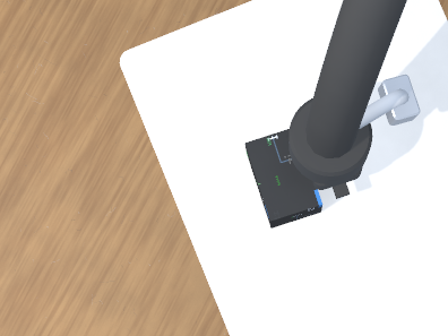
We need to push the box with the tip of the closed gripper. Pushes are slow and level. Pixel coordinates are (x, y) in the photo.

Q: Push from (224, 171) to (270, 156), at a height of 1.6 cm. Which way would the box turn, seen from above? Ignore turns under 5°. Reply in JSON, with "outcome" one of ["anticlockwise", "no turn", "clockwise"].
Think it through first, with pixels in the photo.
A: In the photo, it goes mostly right.
The center of mass is at (283, 178).
The push's line passes above the center of mass.
Pushing right, above the center of mass, turns it clockwise.
Answer: {"outcome": "clockwise"}
